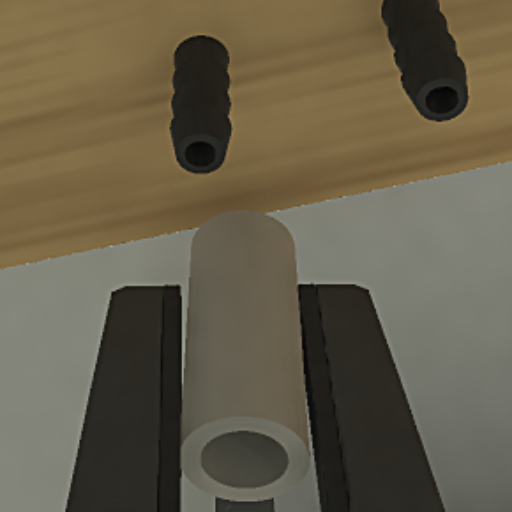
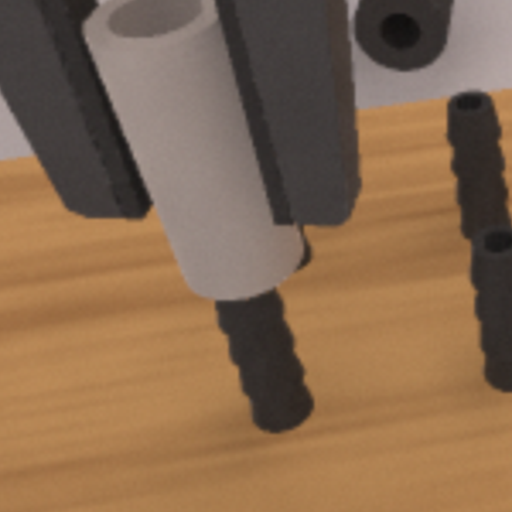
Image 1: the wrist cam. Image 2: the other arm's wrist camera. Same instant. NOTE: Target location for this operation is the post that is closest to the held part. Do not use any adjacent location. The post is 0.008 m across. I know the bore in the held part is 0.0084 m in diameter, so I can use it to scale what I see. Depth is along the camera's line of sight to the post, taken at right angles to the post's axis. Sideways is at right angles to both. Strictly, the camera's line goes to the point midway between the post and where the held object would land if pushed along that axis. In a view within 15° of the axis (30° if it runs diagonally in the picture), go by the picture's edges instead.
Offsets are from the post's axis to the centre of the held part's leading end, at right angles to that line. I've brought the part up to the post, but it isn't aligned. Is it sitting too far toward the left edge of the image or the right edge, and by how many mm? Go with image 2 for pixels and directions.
The right edge, 1.1 mm

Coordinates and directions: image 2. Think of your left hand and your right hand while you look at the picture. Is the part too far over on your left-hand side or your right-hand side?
It's too far over on the right-hand side.

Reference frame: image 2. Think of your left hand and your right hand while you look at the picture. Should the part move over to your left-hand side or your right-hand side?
It should move over to the left-hand side.

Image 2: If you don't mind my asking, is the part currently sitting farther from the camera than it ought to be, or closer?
closer
